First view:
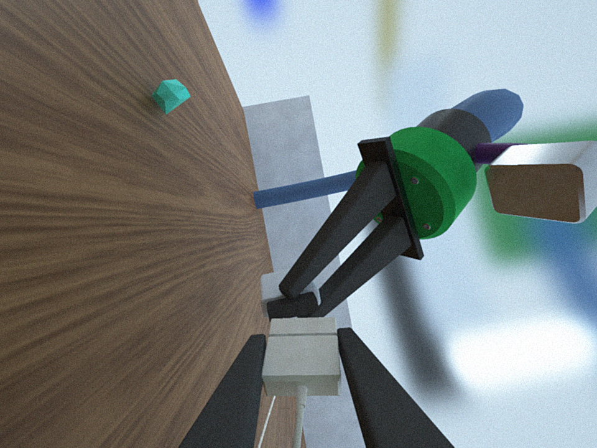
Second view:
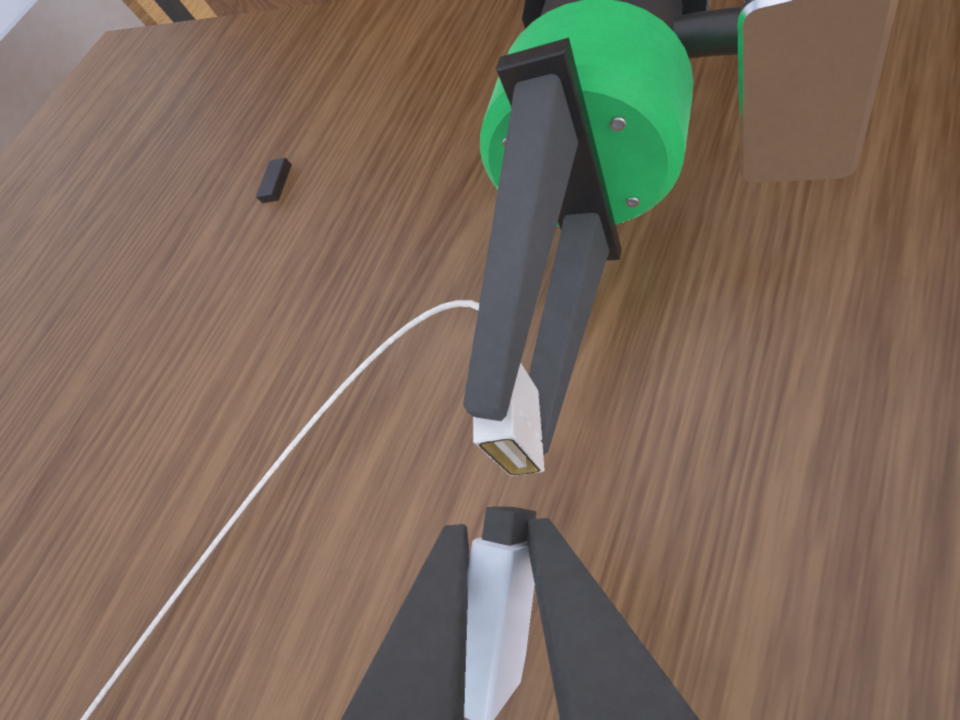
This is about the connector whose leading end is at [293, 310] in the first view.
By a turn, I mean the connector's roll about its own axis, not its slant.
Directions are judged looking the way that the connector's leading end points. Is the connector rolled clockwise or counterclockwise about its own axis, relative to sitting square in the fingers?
counterclockwise
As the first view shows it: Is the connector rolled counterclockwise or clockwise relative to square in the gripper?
clockwise
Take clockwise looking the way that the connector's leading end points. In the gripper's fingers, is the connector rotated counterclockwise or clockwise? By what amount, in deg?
counterclockwise, 18°
